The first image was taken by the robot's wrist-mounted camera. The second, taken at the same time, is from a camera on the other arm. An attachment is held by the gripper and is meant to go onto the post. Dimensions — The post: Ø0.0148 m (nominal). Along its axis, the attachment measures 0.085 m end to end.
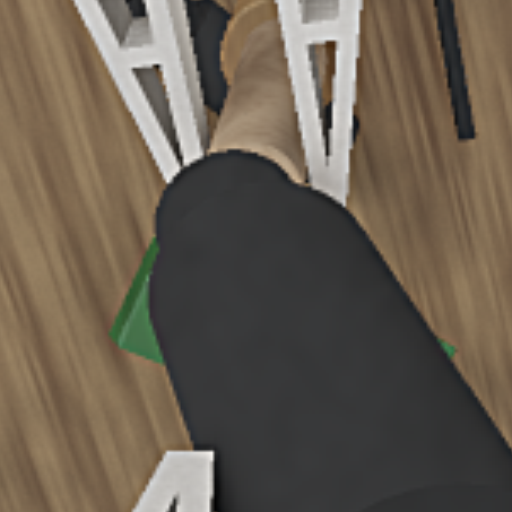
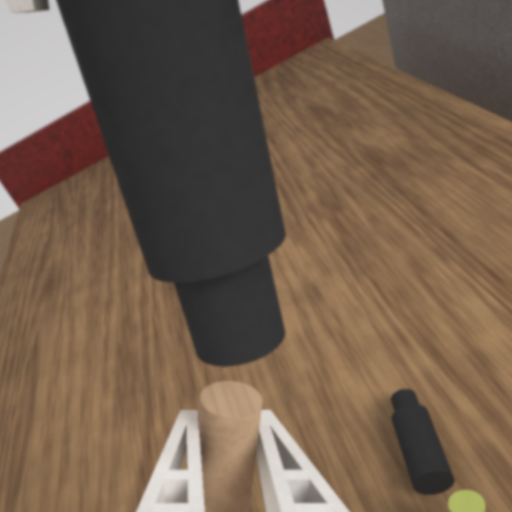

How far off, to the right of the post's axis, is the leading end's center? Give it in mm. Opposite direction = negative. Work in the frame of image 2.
1
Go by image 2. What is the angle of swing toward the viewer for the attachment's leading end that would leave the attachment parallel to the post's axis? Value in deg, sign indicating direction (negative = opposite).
-1
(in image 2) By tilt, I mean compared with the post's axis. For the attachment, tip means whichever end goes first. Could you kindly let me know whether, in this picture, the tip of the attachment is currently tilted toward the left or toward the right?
The tip is tilted toward the right.
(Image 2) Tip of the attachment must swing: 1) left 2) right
1
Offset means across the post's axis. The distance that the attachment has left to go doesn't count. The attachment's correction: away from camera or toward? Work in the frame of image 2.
Away from the camera.
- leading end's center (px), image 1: (228, 219)
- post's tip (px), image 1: (250, 191)
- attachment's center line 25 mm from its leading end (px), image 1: (270, 304)
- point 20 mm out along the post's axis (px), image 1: (235, 251)
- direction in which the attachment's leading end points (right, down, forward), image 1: [-0.22, -0.47, 0.86]
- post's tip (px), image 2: (231, 398)
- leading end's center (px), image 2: (240, 342)
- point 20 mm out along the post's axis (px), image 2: (237, 324)
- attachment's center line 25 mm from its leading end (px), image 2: (210, 231)
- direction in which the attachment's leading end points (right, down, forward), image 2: [0.29, 0.83, 0.48]
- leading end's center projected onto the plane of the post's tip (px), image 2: (234, 407)
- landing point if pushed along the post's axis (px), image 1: (242, 169)
